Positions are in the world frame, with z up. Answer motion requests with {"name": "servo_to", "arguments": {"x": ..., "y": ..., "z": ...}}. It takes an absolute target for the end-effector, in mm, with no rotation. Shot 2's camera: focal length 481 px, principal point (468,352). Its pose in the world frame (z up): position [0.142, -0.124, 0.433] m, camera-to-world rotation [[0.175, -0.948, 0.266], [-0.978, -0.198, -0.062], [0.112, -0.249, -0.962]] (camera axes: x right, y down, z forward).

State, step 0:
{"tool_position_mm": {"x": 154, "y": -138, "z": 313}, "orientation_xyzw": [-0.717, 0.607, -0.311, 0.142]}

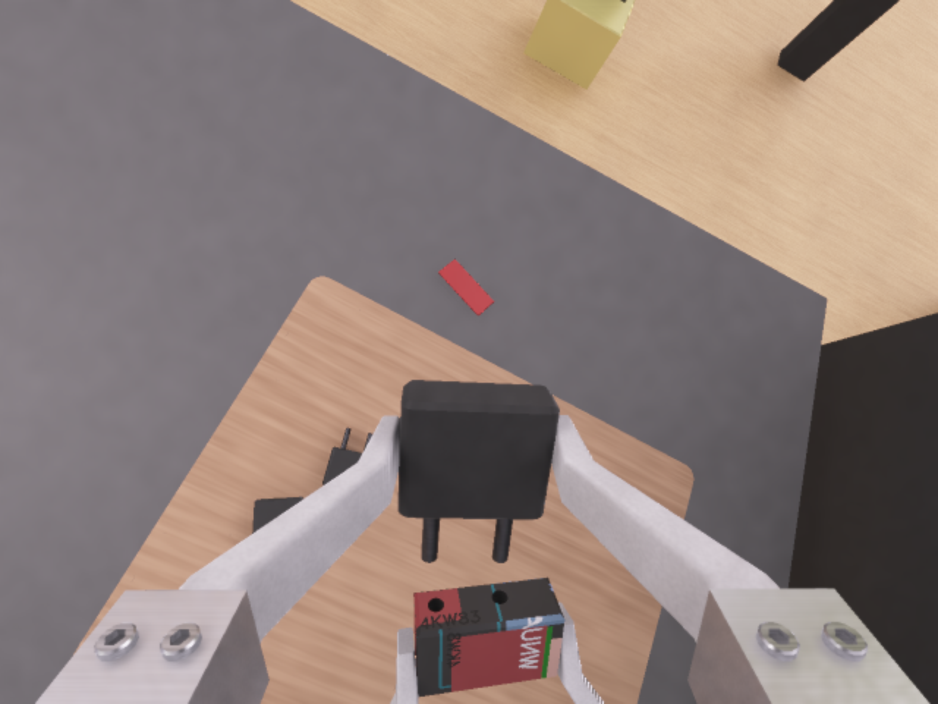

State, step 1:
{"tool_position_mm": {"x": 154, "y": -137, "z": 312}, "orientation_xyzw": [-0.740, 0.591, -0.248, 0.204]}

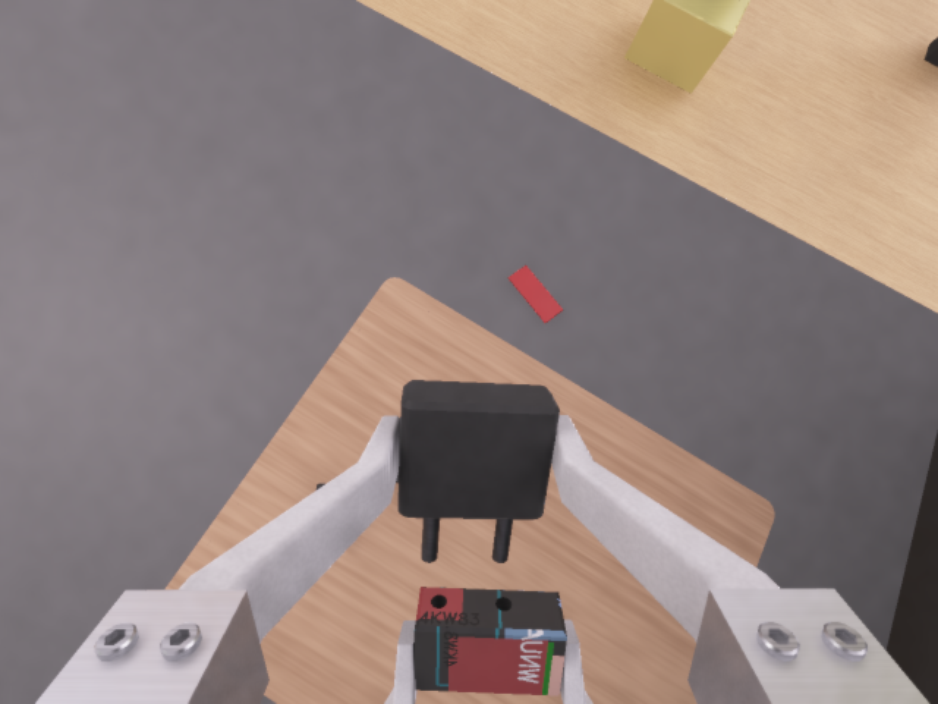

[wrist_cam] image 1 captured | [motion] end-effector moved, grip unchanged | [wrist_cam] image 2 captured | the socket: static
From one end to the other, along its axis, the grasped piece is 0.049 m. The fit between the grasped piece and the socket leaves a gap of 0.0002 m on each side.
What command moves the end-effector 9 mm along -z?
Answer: {"name": "servo_to", "arguments": {"x": 154, "y": -137, "z": 303}}
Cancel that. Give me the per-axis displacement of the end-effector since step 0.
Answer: {"x": 0, "y": 1, "z": -1}
